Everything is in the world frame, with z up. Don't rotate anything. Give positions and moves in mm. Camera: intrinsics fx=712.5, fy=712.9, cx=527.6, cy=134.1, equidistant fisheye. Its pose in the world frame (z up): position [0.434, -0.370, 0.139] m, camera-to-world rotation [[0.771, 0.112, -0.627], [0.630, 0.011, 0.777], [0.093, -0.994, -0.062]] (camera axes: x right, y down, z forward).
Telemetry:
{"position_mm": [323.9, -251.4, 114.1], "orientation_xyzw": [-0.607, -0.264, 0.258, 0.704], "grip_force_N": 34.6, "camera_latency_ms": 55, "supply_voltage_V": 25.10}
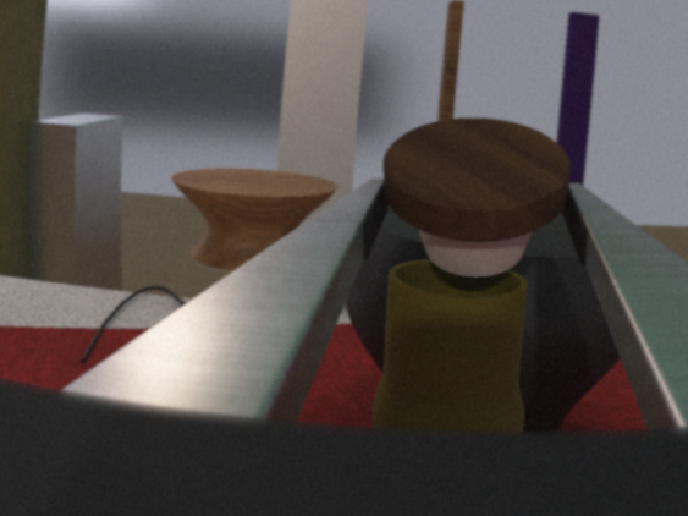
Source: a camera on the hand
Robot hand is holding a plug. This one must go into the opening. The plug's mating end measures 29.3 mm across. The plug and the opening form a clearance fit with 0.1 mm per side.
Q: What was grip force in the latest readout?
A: 34.6 N

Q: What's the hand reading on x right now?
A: 323.9

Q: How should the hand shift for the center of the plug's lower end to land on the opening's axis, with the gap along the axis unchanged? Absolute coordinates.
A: [323.1, -255.3, 114.1]
